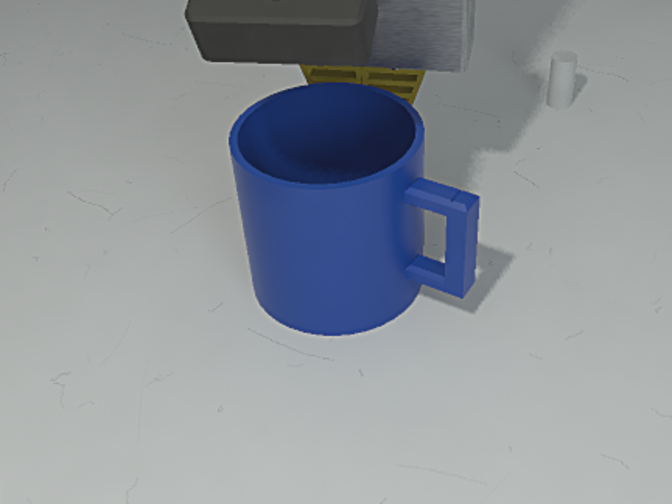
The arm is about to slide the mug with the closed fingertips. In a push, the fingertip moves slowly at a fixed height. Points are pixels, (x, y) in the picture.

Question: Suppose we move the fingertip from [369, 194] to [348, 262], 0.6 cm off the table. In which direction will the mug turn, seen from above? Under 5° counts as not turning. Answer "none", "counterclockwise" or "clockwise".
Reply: none

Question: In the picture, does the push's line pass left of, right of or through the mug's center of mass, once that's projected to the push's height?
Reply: Through it

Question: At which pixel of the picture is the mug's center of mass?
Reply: [344, 223]

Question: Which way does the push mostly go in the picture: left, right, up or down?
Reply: down
